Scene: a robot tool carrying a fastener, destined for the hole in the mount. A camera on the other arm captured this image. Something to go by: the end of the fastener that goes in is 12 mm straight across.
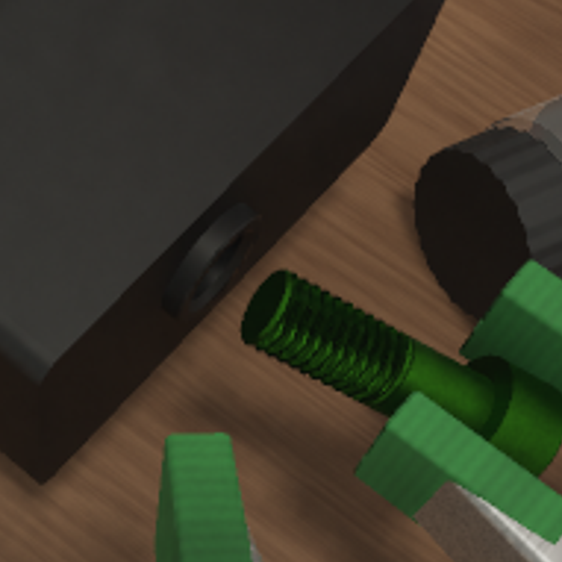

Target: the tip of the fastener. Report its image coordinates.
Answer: (263, 305)

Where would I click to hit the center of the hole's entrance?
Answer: (221, 272)

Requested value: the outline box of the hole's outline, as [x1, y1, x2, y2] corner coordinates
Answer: [194, 236, 249, 306]

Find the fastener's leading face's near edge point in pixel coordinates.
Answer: (277, 311)

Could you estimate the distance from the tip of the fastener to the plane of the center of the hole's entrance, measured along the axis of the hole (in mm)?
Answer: 11.0 mm

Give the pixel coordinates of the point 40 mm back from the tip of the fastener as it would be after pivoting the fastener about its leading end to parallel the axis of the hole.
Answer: (500, 487)

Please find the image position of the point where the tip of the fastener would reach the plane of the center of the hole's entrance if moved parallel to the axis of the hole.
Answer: (202, 258)

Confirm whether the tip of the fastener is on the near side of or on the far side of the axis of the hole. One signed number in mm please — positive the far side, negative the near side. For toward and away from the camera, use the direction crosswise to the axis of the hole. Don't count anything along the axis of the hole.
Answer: -15.8

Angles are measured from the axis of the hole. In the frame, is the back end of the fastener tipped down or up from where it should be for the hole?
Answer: up

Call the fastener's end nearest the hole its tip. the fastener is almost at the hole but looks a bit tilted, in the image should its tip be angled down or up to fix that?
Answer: its tip should be angled up.

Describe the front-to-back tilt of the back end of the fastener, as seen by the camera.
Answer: Leaning away from the camera

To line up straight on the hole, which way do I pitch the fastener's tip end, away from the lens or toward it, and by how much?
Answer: Away from the lens, 31°
